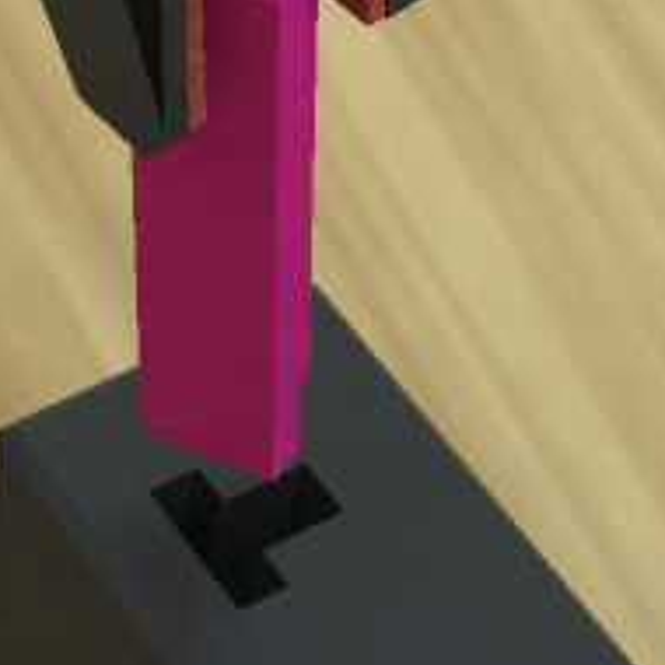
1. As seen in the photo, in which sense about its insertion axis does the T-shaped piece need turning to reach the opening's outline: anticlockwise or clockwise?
clockwise
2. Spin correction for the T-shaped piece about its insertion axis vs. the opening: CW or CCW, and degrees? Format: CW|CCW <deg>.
CW 23
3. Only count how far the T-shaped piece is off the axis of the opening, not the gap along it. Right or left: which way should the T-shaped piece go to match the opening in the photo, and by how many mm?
Right, 3 mm
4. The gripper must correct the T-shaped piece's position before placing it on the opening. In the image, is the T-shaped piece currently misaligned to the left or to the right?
To the left
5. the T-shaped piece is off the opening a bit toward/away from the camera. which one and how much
away, 3 mm
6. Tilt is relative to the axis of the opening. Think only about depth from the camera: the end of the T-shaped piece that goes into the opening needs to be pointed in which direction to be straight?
Away from the camera
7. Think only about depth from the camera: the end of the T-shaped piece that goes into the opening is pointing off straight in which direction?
Toward the camera
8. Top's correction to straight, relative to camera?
8° toward the camera.
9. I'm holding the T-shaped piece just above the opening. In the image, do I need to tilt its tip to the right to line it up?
No
